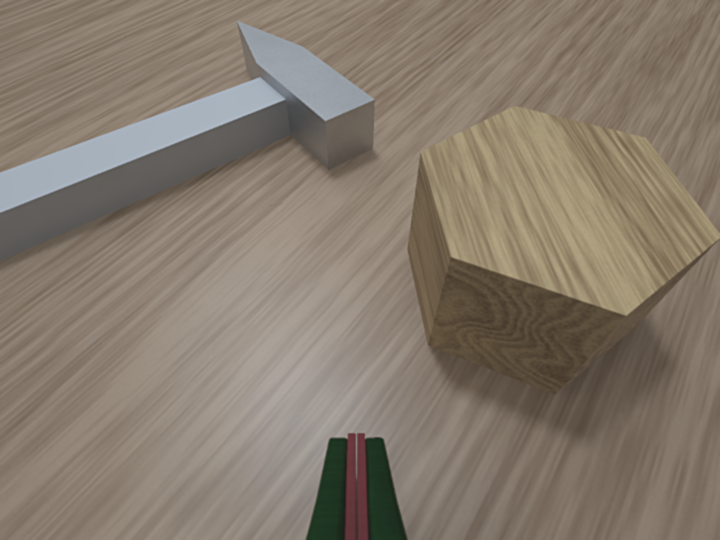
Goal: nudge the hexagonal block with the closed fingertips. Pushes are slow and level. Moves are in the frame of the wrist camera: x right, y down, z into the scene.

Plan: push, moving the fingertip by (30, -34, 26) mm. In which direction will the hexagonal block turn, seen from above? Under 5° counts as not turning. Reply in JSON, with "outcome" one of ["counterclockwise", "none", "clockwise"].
{"outcome": "clockwise"}
